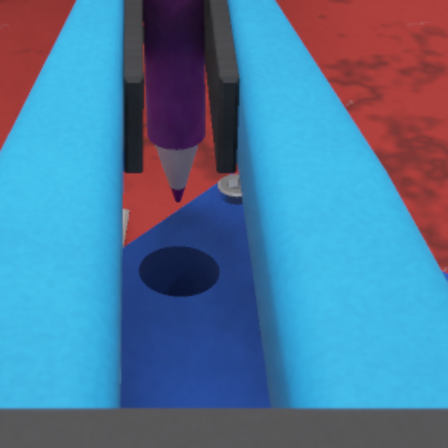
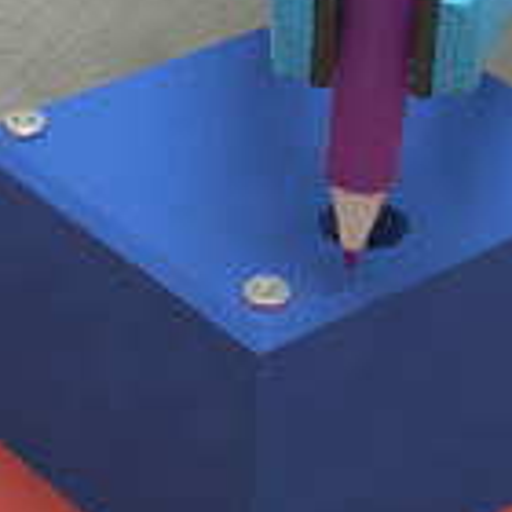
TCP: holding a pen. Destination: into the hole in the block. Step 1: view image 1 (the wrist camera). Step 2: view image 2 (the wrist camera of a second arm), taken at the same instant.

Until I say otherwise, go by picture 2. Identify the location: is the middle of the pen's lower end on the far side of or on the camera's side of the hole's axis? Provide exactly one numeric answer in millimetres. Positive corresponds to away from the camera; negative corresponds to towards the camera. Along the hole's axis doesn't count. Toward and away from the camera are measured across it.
-12.6
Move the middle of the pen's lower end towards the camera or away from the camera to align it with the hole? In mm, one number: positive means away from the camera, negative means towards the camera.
12.6
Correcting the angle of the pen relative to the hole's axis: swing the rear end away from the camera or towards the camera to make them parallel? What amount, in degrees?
3 degrees towards
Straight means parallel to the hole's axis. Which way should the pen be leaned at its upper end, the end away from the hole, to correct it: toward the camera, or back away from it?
Toward the camera
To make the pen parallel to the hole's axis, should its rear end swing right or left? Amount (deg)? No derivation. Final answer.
2 degrees left
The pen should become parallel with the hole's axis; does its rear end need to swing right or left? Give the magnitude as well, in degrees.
2 degrees left
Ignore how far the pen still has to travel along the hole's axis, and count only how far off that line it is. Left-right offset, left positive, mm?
1.2 mm
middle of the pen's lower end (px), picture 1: [178, 200]
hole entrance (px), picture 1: [179, 270]
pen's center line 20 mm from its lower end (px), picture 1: [175, 78]
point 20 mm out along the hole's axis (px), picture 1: [181, 138]
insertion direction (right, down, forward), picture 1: [0.00, 0.93, 0.38]
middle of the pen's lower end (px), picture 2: [349, 267]
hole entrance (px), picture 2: [363, 224]
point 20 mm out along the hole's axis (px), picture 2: [375, 70]
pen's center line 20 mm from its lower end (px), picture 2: [368, 103]
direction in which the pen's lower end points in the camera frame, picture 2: [-0.08, 0.80, 0.59]
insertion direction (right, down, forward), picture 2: [-0.03, 0.77, 0.63]
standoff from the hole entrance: 2.2 mm
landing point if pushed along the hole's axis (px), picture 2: [348, 283]
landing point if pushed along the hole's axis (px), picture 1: [177, 214]
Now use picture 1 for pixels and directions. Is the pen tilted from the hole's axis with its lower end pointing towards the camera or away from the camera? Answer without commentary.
away
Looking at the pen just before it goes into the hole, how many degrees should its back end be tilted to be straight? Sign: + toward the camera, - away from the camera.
-3°
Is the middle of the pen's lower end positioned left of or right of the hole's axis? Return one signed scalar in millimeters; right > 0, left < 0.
-0.3
